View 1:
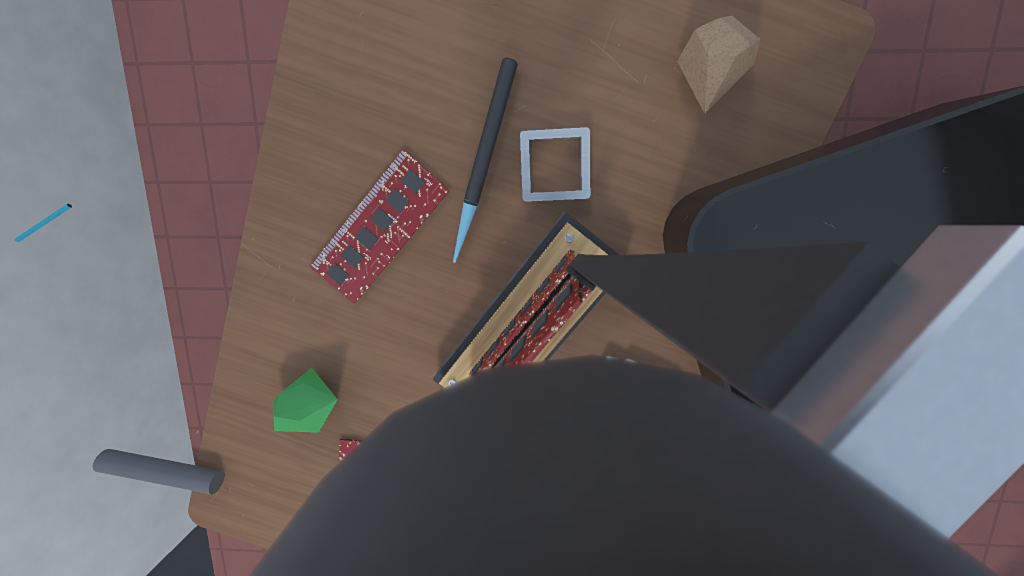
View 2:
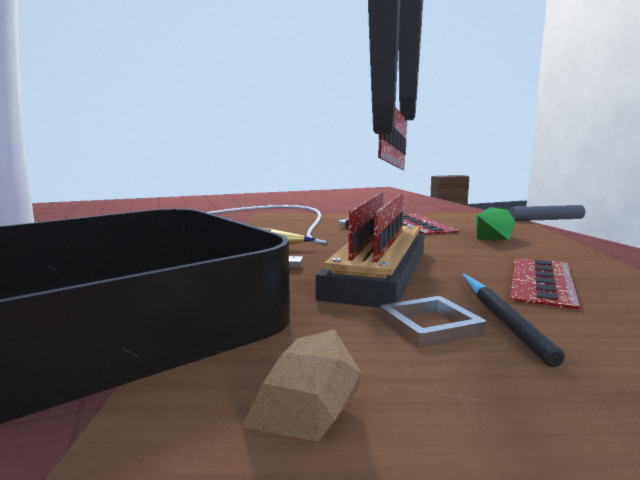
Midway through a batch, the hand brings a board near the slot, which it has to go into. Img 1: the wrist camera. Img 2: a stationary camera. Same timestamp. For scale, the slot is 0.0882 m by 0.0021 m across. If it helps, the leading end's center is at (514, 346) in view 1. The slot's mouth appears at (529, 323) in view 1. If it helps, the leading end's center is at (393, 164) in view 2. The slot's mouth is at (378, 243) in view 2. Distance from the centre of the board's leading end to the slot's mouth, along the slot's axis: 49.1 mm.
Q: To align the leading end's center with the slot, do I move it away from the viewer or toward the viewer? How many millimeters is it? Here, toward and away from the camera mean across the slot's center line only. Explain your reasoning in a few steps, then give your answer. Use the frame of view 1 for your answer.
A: View 1: leading end at (514, 346), slot at (529, 323)
View 2: leading end at (393, 164), slot at (378, 243)
Let g be the gap along the axis, d the offset away from view 1's camera, and s the offset to the right in view 1
s ≈ -6.2 mm
In view 1 it looks 10.3 mm out along the axis: 0.3 g + 0.95 d + 0.04 s = 10.3
In view 2 it looks 47.3 mm out along the axis: 0.97 g + 0.22 d - 0.08 s = 47.3
Solving: g = 49.3 mm, d = -4.5 mm
Answer: Away, 4.5 mm
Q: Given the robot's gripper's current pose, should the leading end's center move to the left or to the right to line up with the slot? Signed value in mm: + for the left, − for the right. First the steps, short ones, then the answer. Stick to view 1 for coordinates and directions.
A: Leading end at (514, 346), slot at (529, 323)
Gap along the axis ≈ 49.1 mm
Pushed straight in, it lands at (519, 314)
Its miss has a component of 11.6 px to the left
Scale that way ≈ 1.87 px/mm
Offset = 11.6 / 1.87 = 6.2 mm
Answer: -6.2
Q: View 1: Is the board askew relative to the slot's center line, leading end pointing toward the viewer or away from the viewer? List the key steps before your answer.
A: If it were straight, the board would be seen about 21° from end-on
It's seen about 29° from end-on
Its rear end leans 29 - 21 = 8° away from the viewer, so its leading end points toward the viewer
Answer: Toward
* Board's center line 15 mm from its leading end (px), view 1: (508, 364)
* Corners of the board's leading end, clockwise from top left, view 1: (575, 272), (579, 275), (462, 409), (459, 407)
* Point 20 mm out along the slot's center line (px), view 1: (529, 335)
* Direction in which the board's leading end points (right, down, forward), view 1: [0.15, -0.33, 0.93]
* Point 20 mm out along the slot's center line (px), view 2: (379, 211)
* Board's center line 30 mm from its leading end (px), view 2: (396, 114)
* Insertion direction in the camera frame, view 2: [0.00, 0.97, 0.23]
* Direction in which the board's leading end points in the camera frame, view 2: [-0.05, 1.00, 0.09]
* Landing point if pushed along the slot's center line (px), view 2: (390, 244)
